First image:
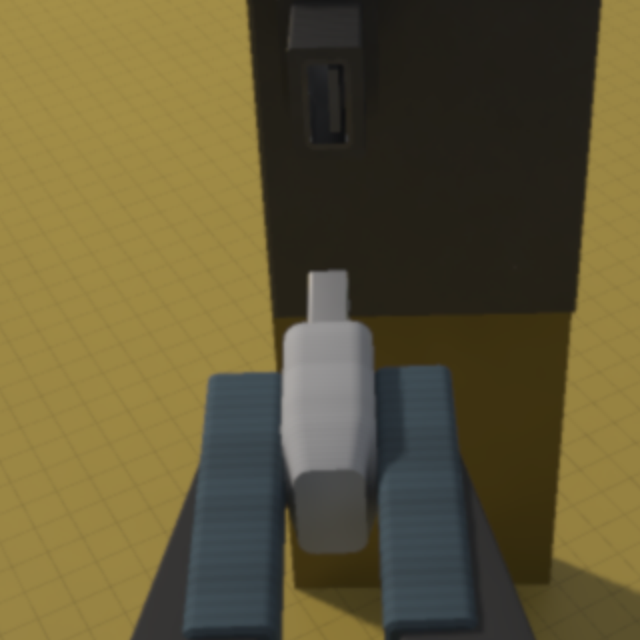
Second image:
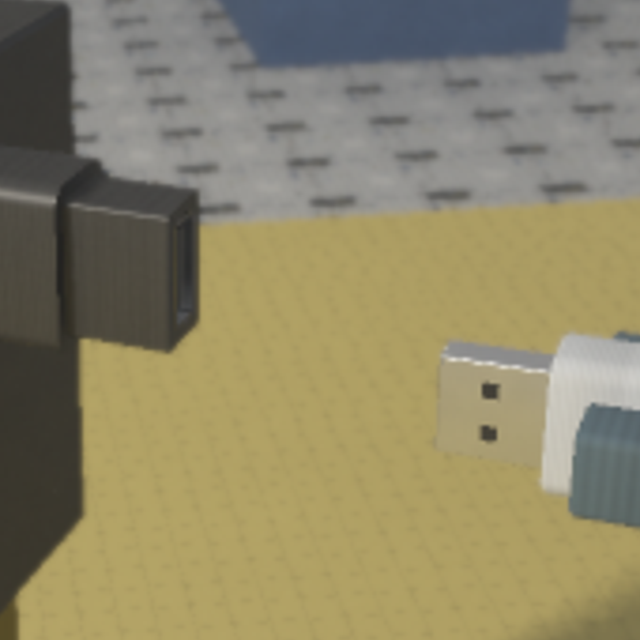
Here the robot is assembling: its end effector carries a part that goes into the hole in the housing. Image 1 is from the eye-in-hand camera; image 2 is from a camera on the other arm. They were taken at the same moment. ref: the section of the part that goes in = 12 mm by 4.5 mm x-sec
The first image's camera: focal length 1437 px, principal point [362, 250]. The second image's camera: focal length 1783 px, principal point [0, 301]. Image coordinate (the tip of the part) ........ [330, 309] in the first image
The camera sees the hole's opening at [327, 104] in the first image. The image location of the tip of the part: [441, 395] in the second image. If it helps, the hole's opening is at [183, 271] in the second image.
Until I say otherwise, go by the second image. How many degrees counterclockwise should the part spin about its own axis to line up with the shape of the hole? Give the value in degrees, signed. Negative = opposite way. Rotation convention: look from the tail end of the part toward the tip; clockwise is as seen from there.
0
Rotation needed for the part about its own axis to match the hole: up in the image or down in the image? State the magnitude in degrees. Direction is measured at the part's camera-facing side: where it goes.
0 deg
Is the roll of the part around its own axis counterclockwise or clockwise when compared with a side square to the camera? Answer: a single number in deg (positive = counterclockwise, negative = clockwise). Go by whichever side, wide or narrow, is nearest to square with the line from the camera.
28
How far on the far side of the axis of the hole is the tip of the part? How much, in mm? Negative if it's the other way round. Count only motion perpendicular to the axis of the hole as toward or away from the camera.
5.2
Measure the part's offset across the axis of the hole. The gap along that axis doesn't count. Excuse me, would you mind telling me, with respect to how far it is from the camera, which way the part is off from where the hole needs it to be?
Too far from the camera
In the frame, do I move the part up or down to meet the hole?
up
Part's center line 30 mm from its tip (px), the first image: [331, 490]
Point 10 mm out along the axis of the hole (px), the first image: [325, 145]
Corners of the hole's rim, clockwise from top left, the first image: [306, 64], [343, 63], [346, 143], [311, 144]
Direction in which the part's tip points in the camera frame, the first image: [-0.02, -0.59, 0.81]
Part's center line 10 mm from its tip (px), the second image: [533, 409]
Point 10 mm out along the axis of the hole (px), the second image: [266, 284]
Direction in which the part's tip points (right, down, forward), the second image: [-0.90, -0.14, 0.42]
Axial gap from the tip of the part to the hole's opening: 30.4 mm
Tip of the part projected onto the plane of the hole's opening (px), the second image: [185, 350]
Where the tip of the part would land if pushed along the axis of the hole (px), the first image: [334, 169]
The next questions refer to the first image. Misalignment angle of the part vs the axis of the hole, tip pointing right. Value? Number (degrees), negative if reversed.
-1
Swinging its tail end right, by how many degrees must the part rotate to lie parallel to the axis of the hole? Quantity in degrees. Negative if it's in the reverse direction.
-1
